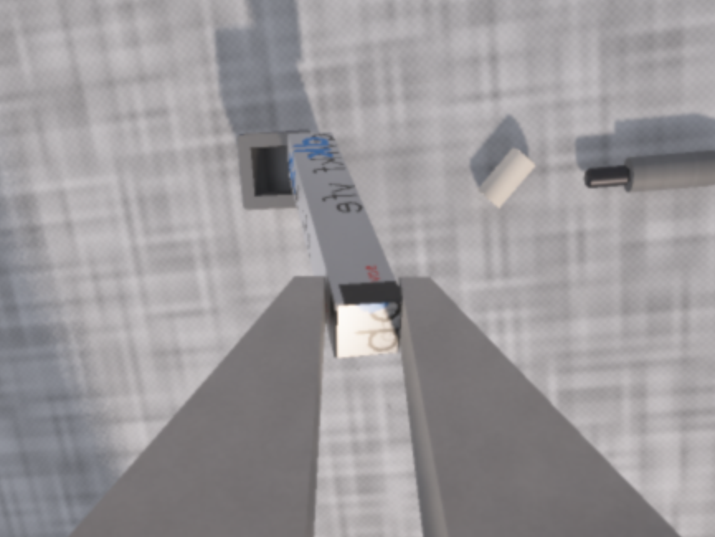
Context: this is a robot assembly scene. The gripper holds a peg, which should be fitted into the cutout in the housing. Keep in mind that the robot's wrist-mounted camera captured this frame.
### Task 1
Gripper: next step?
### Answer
Tilt the peg's tail end 14 degrees to the left and 20 degrees toward the top of the picture, pivoting on its tip. Twist it 4 degrees anticlockwise, as seen from its tail end. Shift the peg 9.2 mm to the left and 4.3 mm toward the bottom of the picture. Then push it straight in.
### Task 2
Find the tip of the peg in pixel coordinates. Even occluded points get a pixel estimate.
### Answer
(309, 153)
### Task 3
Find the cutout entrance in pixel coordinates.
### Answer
(276, 170)
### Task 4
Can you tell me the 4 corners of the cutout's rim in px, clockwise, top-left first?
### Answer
(250, 147), (298, 144), (301, 194), (254, 196)
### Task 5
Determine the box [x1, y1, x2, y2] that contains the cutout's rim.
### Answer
[250, 144, 301, 196]
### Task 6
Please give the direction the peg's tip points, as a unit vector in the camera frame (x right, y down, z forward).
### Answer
[-0.16, -0.58, 0.80]
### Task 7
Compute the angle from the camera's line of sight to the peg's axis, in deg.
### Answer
22
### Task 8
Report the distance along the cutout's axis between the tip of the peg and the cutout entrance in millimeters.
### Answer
Hard to tell from nearly end-on: about 0 to 17 mm. A side view would help.
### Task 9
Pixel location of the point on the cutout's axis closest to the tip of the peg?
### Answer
(273, 171)
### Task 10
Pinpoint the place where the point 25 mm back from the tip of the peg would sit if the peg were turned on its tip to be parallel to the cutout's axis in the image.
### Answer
(294, 155)
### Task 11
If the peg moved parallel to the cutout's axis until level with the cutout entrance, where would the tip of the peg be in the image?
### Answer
(311, 153)
